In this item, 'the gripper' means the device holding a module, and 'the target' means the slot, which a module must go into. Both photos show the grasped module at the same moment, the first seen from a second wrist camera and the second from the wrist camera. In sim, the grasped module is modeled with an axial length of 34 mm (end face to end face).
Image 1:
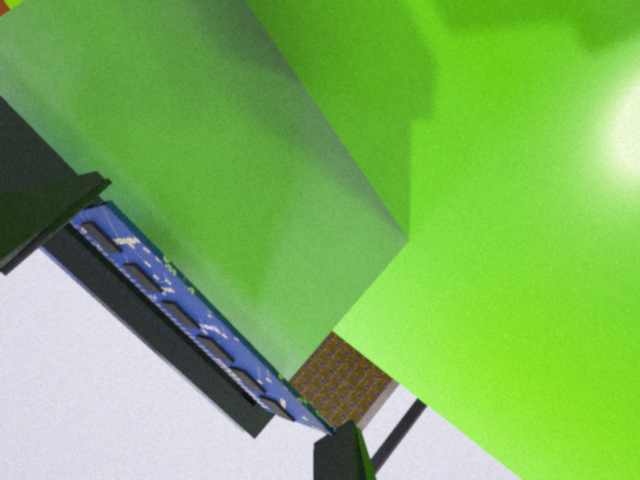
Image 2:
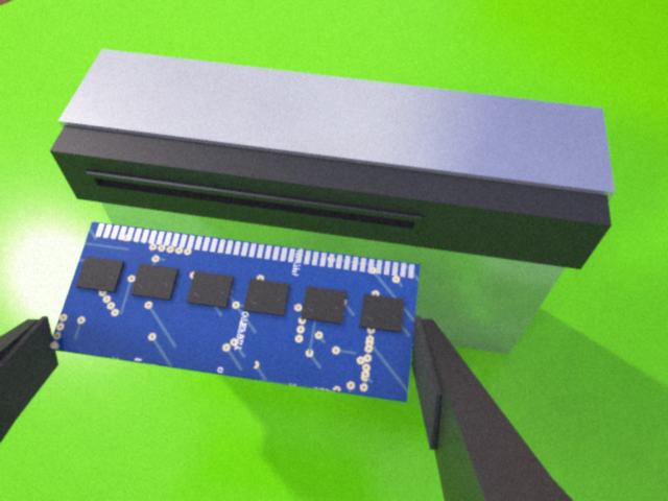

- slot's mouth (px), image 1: (171, 321)
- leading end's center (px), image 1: (177, 321)
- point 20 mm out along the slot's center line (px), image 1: (192, 339)
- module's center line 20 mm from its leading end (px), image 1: (210, 328)
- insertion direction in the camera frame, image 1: [-0.52, -0.12, 0.85]
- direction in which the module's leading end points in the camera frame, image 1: [-0.63, 0.03, 0.78]
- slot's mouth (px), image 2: (251, 203)
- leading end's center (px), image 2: (253, 243)
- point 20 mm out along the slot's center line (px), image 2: (232, 266)
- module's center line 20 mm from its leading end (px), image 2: (236, 318)
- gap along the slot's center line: 11.9 mm
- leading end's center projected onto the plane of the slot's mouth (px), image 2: (263, 206)
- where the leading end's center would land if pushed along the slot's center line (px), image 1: (165, 312)
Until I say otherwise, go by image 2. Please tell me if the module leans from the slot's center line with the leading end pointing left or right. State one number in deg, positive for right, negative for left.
-3.6
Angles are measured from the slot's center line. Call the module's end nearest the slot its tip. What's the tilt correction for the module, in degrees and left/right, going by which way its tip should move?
3.6° right
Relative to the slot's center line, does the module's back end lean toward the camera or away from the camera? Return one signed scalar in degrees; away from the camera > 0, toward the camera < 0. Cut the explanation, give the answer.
10.4
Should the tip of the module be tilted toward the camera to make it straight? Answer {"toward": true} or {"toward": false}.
{"toward": false}
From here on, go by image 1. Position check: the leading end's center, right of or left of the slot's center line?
left
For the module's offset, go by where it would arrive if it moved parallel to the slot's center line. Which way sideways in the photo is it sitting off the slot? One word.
left
